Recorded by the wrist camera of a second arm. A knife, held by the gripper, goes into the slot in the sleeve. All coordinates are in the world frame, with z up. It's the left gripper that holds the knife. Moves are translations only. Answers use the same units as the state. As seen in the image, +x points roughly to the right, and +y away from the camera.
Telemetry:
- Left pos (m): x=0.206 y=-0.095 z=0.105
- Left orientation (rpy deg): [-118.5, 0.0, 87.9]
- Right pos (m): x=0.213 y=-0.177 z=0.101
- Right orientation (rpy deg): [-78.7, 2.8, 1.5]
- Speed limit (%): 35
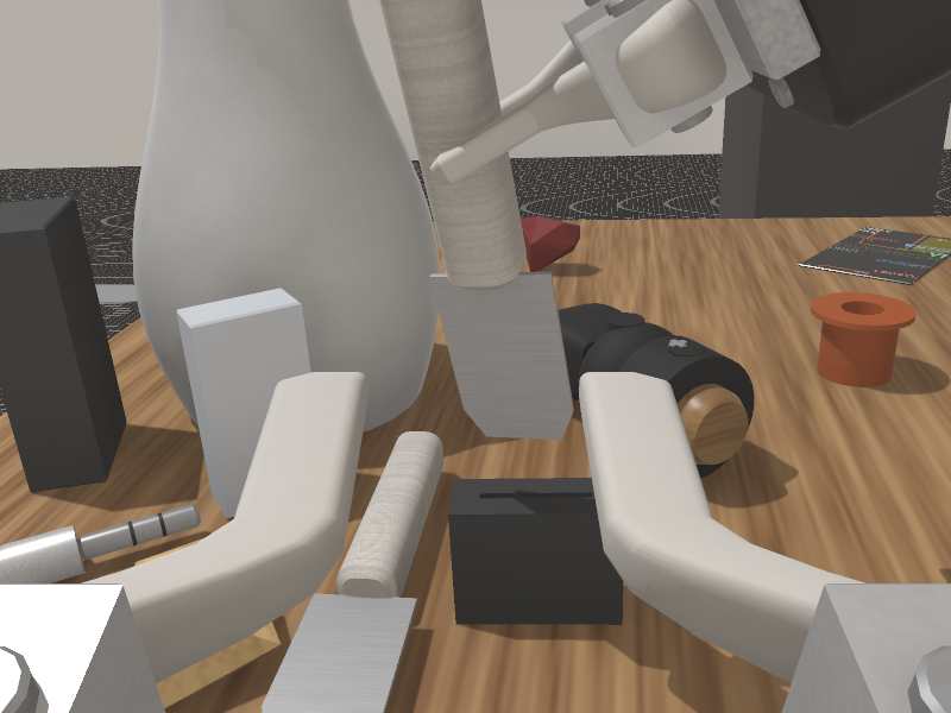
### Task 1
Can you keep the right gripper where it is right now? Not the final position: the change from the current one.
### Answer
x=0.000 y=0.000 z=0.000
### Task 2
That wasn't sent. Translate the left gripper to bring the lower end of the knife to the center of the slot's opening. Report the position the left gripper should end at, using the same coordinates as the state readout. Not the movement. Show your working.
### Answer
Now at x=0.206 y=-0.095 z=0.105
Move by x=0.002 y=-0.002 z=-0.013
x: 0.206 + 0.002 = 0.208
y: -0.095 - 0.002 = -0.097
z: 0.105 - 0.013 = 0.092
Answer: x=0.208 y=-0.097 z=0.092
